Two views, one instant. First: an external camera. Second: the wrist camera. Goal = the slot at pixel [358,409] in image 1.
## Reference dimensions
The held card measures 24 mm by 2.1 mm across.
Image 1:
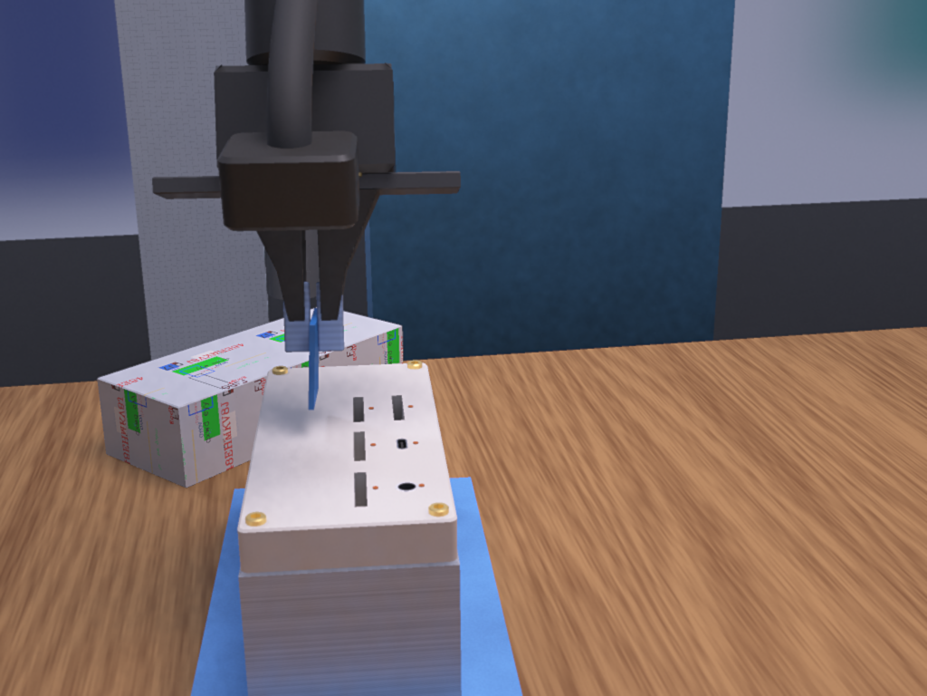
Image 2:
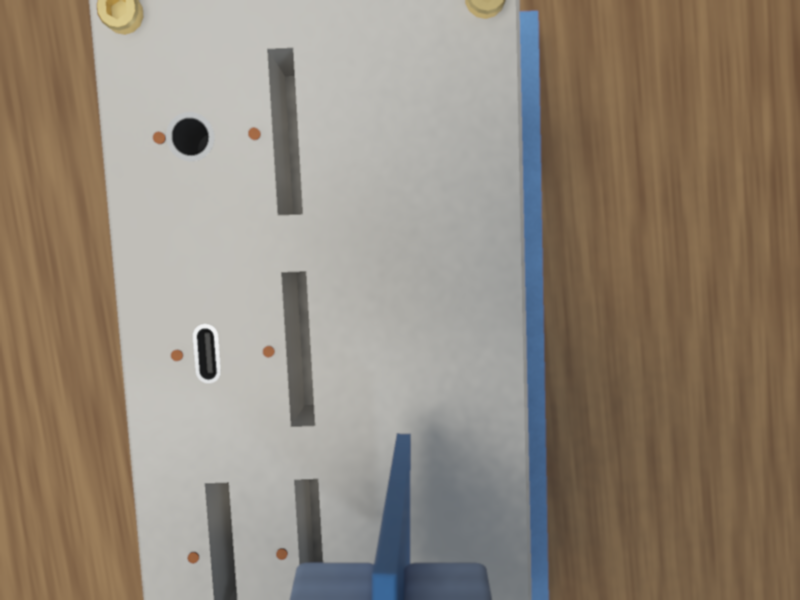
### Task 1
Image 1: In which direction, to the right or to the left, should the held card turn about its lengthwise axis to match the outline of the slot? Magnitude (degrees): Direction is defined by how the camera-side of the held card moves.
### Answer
Right, 2°

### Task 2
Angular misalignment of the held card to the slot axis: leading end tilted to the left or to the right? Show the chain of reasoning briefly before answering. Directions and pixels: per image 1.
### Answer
Leading end at (313, 399)
30 mm back along its center line: (314, 321)
If it were straight, that would be at (309, 322)
The difference has a component of 5.3 px to the right
At about 2.77 px/mm, that's 5.3 / 2.77 = 1.9 mm
Its rear end leans asin(1.9 / 30) = 4° that way, so its leading end points to the left
Final answer: Left

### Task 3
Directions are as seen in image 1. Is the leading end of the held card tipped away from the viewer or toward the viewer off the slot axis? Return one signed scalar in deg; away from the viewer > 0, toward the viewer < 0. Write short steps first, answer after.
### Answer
If it were straight, the held card would be seen about 69° from end-on
It's seen about 71° from end-on
Its rear end leans 71 - 69 = 2° away from the viewer, so its leading end points toward the viewer
Final answer: -2

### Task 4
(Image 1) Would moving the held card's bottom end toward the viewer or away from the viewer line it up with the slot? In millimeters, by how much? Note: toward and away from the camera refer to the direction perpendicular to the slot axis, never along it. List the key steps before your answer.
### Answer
Image 1: leading end at (313, 399), slot at (358, 409)
Image 2: leading end at (403, 508), slot at (310, 552)
Let g be the gap along the axis, d the offset away from image 1's camera, and s the offset to the right in image 1
s ≈ -16.8 mm
In image 1 it looks 4.4 mm out along the axis: 0.93 g + 0.37 d + 0.01 s = 4.4
In image 2 it looks -9.1 mm out along the axis: 0.53 g + 0.79 d + 0.3 s = -9.1
Solving: g = 9.5 mm, d = -11.5 mm
Final answer: Away, 11.5 mm

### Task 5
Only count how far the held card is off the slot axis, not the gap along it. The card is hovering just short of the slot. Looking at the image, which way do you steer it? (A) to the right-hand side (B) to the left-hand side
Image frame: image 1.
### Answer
A
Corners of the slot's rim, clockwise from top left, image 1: (352, 397), (363, 396), (364, 421), (353, 422)
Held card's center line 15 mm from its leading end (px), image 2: (397, 573)
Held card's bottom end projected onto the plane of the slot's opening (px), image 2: (403, 481)
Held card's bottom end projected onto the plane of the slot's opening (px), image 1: (314, 423)

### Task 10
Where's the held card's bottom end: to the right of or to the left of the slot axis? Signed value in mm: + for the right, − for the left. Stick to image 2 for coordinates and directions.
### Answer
13.7
